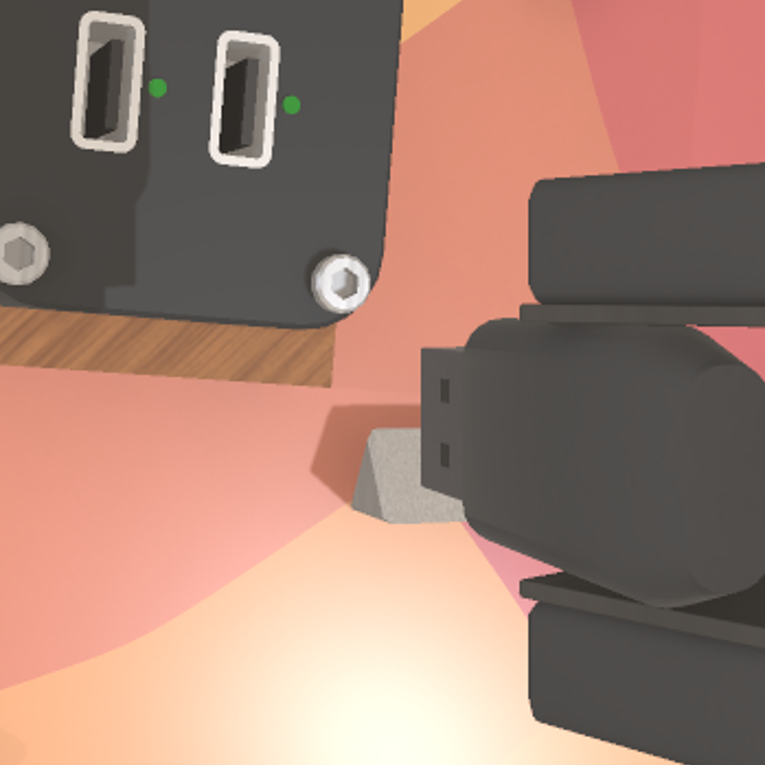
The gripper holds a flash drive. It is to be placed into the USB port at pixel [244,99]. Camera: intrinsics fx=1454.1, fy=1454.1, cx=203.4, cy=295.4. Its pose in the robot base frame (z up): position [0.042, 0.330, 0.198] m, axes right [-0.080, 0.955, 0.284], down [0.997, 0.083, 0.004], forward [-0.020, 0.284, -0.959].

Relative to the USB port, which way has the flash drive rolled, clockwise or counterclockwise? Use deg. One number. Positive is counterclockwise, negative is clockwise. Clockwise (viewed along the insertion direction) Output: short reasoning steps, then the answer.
Across its leading end, its midline runs from (444, 346) to (444, 486)
Matched to the USB port, that would run from (449, 347) to (438, 486)
So it's rolled about 5° counterclockwise
Answer: 5

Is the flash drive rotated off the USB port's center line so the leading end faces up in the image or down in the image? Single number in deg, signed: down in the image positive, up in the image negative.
0

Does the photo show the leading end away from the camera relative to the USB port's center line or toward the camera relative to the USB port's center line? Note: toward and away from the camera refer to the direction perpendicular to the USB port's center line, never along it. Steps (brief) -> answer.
Leading end at (444, 416), USB port at (244, 99)
Gap along the axis ≈ 37.7 mm
Pushed straight in, it lands at (293, 388)
Its miss has a component of 22.5 px away from the camera
Scale that way ≈ 8.58 px/mm
Offset = 22.5 / 8.58 = 2.6 mm
Answer: away

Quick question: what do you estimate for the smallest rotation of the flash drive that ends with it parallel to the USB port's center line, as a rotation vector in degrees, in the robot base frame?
[-4, 0, 0]

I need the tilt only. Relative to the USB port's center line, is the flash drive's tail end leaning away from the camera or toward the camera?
toward

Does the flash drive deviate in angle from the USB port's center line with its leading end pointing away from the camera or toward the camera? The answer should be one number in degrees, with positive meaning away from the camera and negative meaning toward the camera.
4

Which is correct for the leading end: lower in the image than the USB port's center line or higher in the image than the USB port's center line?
lower

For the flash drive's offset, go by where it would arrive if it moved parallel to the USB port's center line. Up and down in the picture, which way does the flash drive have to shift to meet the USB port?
Up
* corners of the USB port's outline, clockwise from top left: (227, 39), (271, 45), (262, 159), (217, 154)
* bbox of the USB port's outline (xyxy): [217, 39, 271, 159]
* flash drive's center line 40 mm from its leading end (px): (704, 473)
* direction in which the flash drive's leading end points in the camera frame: [-0.22, 0.00, 0.97]
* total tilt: 4°
